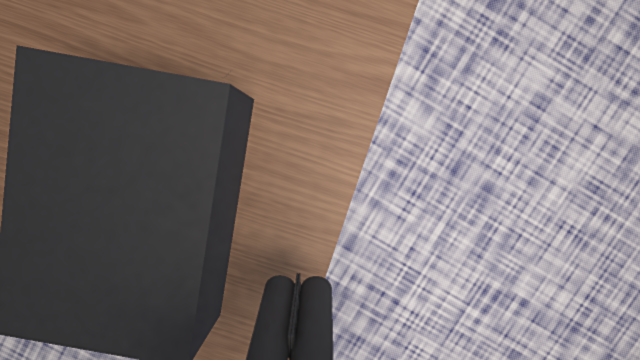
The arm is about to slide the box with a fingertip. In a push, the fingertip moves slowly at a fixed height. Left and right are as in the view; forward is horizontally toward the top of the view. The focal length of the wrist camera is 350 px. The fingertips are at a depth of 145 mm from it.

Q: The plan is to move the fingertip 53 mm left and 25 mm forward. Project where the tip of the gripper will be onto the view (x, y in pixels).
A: (169, 227)

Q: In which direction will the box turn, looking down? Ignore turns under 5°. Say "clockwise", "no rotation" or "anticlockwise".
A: no rotation
